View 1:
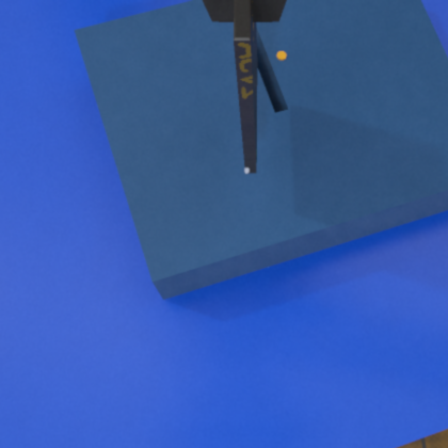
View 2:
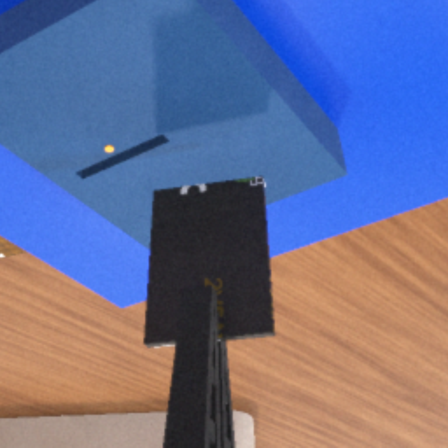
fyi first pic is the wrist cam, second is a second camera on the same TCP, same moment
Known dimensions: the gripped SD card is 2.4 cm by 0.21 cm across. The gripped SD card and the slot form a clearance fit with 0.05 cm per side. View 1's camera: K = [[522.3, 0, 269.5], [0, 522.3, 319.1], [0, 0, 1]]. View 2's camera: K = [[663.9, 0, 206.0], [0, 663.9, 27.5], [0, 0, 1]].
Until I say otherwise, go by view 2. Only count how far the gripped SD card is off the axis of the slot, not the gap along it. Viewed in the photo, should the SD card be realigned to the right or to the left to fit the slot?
Left
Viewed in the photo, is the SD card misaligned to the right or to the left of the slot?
Right
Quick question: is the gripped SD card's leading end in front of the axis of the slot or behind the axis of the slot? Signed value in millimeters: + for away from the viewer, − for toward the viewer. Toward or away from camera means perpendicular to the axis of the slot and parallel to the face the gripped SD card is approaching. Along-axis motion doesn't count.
-4
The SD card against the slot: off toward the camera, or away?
toward the camera
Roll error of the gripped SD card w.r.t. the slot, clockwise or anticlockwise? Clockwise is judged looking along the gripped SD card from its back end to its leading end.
Clockwise
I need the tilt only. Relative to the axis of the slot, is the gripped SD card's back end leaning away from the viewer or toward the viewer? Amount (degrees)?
Away, 3°
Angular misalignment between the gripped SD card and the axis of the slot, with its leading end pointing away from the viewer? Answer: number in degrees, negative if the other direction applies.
-3
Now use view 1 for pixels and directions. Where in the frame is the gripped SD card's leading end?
(251, 116)
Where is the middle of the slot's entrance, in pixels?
(262, 61)
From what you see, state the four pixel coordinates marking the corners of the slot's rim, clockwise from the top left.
(237, 15), (250, 12), (288, 109), (275, 113)
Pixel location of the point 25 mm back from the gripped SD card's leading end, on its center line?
(245, 6)
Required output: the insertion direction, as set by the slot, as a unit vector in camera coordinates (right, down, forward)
[-0.05, 0.21, 0.98]
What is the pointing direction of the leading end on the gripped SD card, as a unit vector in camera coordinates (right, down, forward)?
[0.00, 0.25, 0.97]
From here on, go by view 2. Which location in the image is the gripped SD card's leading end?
(208, 185)
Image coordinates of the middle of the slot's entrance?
(121, 157)
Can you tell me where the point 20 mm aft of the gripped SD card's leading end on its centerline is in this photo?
(208, 275)
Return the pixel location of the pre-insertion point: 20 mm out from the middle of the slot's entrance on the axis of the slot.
(114, 237)
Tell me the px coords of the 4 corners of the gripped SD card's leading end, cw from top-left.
(153, 189), (262, 175), (264, 180), (156, 194)
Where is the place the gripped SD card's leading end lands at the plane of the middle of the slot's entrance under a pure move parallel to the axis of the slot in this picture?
(207, 149)
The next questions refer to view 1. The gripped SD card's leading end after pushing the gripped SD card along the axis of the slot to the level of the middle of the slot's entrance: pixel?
(250, 144)
